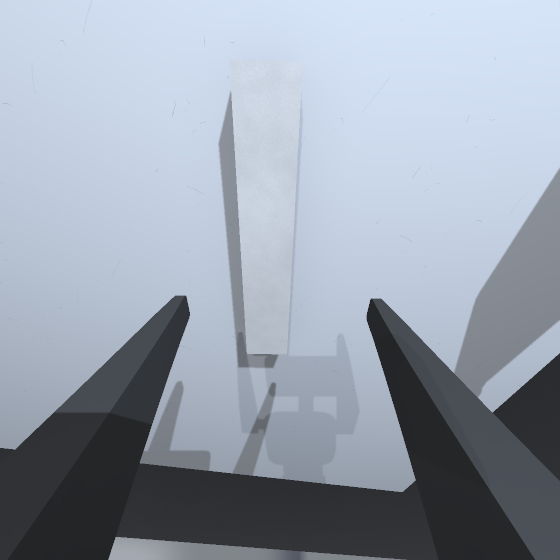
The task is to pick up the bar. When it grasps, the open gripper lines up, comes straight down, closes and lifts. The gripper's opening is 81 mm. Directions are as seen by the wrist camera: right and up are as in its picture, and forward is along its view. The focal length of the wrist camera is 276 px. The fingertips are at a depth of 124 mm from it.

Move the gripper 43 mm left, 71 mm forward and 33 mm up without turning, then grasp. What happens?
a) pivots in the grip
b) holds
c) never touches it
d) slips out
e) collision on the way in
e

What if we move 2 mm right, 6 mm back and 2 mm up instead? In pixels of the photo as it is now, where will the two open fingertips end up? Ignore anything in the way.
(188, 302) and (378, 305)

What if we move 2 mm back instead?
(186, 305) and (370, 308)

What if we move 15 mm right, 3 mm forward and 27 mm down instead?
(223, 363) and (398, 366)

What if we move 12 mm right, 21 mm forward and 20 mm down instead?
(225, 338) and (378, 340)
